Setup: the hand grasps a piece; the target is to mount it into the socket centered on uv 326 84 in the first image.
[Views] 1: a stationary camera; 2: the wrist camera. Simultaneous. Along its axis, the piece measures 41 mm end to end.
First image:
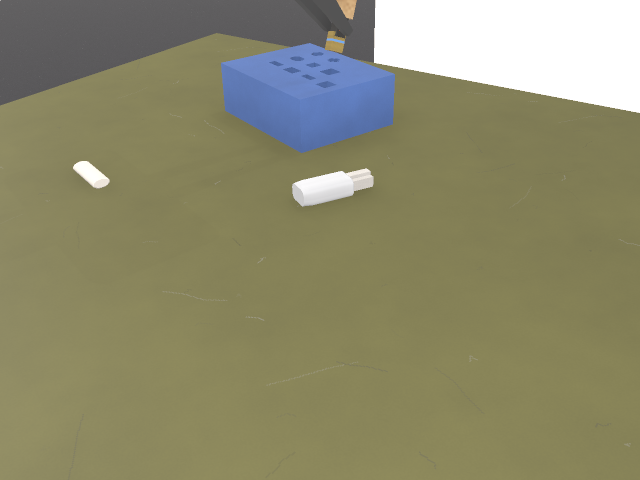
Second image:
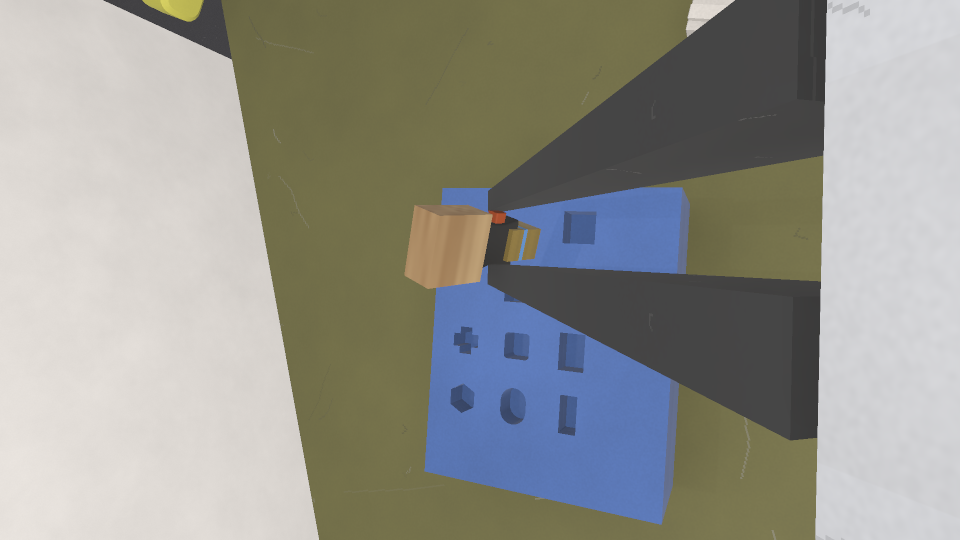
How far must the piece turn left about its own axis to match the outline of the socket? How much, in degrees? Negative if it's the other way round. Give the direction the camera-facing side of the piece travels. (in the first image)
-16
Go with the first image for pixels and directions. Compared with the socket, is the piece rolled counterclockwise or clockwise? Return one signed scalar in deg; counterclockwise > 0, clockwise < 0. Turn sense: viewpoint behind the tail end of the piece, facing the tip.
-16
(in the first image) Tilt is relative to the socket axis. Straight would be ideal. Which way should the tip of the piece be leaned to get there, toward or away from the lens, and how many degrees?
Away from the lens, 20°
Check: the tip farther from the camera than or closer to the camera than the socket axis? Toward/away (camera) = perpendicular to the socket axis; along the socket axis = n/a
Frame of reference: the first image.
Farther
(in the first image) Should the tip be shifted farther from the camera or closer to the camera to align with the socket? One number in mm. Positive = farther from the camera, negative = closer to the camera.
-11
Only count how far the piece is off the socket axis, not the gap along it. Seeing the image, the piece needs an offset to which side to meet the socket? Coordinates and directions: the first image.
The left
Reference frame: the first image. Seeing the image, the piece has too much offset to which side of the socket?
The right
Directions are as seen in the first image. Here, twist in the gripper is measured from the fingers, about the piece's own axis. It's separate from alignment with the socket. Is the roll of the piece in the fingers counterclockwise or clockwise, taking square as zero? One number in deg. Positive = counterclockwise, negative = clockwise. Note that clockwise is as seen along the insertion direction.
-18
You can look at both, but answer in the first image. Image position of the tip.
(333, 51)
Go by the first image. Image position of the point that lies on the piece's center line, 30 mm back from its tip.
(342, 6)
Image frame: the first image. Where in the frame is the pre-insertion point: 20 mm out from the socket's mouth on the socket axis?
(325, 55)
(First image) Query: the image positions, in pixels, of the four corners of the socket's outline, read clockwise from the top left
(315, 84), (327, 80), (336, 84), (324, 88)
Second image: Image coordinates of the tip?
(526, 239)
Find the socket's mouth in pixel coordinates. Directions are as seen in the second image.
(579, 227)
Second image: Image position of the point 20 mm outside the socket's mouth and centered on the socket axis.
(563, 220)
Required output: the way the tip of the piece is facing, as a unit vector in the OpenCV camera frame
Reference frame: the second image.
[0.71, -0.08, 0.70]
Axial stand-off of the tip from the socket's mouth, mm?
20 mm
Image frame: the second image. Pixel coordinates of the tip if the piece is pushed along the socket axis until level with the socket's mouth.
(545, 243)
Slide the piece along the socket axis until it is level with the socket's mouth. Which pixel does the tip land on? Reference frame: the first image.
(333, 79)
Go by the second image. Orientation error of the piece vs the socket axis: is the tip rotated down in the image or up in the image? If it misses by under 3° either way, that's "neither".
Up
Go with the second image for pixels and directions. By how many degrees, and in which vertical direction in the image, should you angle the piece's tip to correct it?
13° down
